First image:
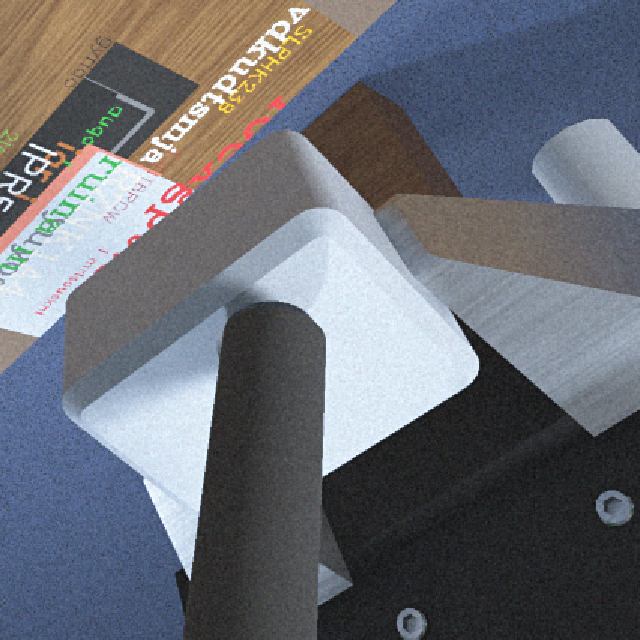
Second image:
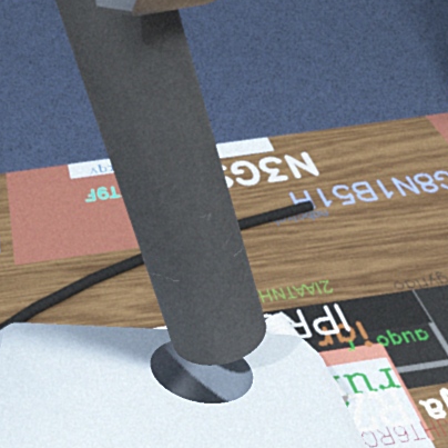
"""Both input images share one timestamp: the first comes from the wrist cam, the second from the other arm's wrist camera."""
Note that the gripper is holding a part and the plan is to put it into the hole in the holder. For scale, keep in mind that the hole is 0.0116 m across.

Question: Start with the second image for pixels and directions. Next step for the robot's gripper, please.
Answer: Tilt the part's tail end 18.5° right and 7.1° away from the camera, pivoting on its tip. Move the part 0.1 cm left and 0.3 cm towards the camera. Then slide it straight in.
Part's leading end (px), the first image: (274, 339)
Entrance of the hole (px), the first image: (267, 342)
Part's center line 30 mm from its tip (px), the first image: (251, 615)
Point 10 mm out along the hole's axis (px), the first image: (284, 402)
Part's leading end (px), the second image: (217, 331)
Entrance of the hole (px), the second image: (200, 368)
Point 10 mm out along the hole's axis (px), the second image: (208, 292)
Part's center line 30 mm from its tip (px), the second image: (145, 97)
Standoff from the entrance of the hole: 0.3 cm
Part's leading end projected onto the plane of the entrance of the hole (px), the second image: (215, 356)
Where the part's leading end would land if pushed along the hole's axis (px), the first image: (268, 320)
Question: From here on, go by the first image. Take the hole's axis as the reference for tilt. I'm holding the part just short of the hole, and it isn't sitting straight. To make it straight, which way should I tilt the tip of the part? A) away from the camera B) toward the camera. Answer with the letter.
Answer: A
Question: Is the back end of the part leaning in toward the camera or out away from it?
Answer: away
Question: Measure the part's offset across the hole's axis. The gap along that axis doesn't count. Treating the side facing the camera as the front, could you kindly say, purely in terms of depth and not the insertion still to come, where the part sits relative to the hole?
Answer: In front of it
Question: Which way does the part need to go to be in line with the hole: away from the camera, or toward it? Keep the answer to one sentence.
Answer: It needs to go away from the camera.
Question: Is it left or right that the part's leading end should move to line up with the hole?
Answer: Left
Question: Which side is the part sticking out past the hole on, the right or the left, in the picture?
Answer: right
